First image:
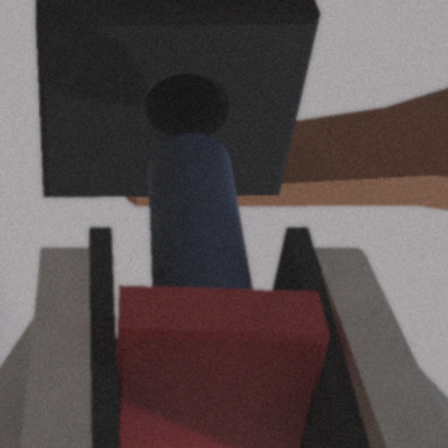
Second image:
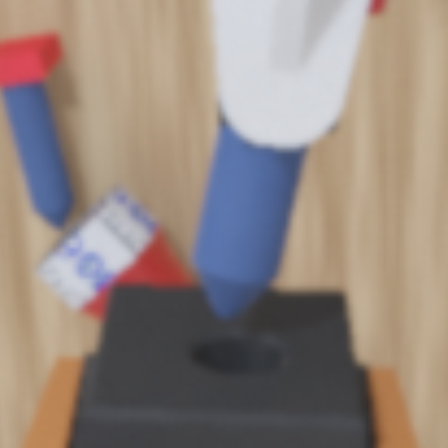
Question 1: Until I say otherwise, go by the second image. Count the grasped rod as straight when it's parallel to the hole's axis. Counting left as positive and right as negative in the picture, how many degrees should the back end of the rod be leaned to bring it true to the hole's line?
9°

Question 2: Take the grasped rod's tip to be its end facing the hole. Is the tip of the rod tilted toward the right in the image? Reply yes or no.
no

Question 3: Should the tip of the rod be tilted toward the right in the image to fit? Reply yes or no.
yes

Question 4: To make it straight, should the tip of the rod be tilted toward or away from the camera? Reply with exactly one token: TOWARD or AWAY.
AWAY

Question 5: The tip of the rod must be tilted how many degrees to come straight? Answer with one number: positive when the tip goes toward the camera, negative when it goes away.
-4°

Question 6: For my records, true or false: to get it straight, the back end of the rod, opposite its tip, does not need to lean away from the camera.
True

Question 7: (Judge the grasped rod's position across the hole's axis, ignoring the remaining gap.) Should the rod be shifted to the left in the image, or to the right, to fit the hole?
It should be shifted to the right.

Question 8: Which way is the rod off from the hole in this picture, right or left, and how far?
Left, 2 mm

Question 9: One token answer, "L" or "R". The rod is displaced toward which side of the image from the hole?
L
